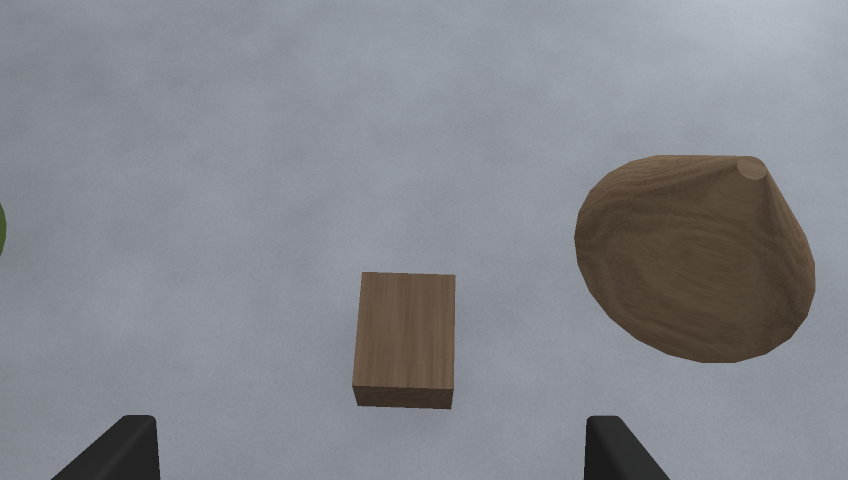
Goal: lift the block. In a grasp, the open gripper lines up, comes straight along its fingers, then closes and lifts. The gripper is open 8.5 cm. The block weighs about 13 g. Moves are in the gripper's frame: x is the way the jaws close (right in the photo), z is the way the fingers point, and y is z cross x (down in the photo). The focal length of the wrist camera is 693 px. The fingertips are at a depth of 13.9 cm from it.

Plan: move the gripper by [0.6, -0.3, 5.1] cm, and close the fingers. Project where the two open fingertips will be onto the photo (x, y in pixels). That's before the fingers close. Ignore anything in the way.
[250, 358] and [563, 358]

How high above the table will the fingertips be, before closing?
3.2 cm

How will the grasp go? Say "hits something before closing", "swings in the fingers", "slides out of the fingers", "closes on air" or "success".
closes on air

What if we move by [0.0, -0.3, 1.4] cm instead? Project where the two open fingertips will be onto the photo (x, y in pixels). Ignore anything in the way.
[182, 419] and [569, 420]
